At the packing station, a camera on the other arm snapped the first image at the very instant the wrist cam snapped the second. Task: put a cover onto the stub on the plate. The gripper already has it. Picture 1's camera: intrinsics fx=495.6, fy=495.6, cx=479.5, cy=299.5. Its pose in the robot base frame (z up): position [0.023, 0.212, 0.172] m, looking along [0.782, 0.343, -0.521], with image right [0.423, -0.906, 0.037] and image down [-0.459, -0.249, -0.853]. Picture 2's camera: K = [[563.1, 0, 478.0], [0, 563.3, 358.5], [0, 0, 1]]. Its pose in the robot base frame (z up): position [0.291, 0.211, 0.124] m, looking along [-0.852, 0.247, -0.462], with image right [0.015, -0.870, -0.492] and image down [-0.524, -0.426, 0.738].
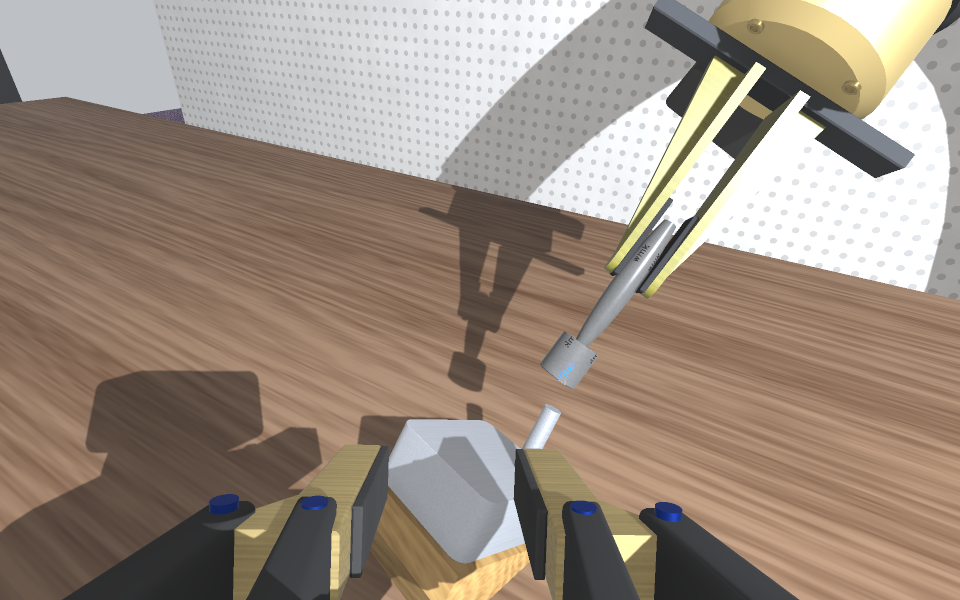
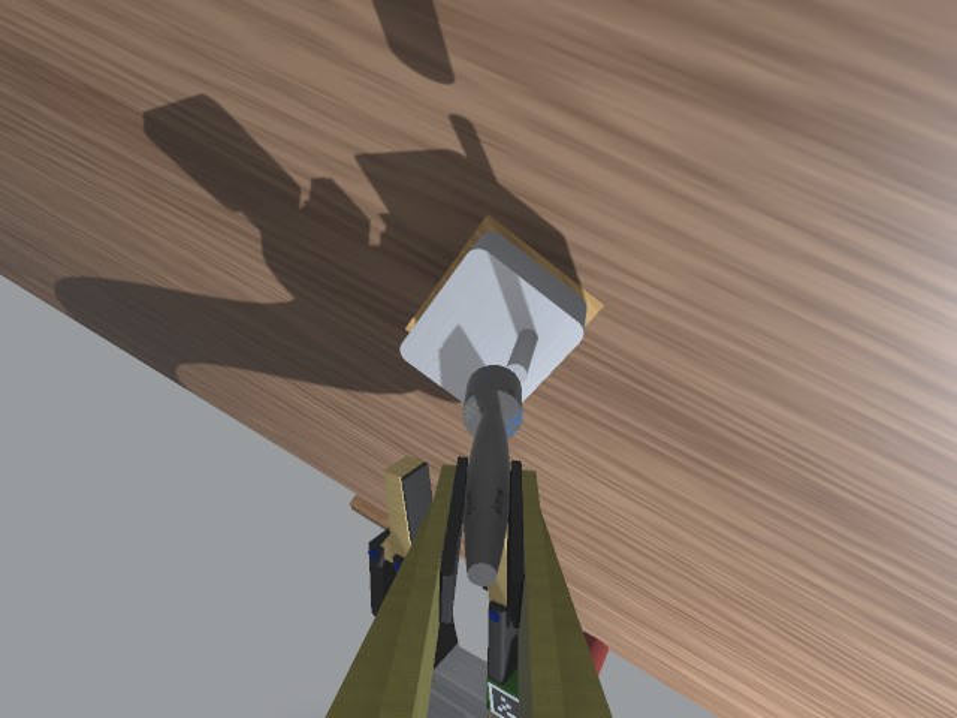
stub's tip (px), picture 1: (553, 408)
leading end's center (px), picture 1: (556, 376)
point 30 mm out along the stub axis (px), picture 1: (592, 333)
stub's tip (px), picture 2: (515, 373)
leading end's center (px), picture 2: (494, 389)
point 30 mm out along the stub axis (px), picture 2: (495, 433)
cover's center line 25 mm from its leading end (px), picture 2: (490, 438)
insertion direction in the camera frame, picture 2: [0.22, -0.44, 0.87]
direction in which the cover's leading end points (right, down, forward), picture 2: [0.05, -0.40, 0.92]
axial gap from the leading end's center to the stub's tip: 11 mm
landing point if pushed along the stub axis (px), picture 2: (501, 370)
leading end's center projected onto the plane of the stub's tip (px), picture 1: (542, 403)
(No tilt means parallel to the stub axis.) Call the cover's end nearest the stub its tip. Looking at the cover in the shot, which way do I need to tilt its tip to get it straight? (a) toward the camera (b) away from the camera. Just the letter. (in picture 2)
a
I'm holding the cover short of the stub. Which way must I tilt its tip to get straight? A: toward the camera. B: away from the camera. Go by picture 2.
A
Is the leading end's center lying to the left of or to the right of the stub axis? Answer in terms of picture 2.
left
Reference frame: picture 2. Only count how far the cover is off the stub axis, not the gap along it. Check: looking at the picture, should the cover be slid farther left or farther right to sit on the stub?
Farther right
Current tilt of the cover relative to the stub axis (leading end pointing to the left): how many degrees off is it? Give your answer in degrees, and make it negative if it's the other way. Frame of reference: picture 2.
8
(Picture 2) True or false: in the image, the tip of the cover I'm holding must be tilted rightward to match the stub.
True
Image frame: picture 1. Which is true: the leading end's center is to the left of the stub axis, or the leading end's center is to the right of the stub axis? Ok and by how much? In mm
4 mm left
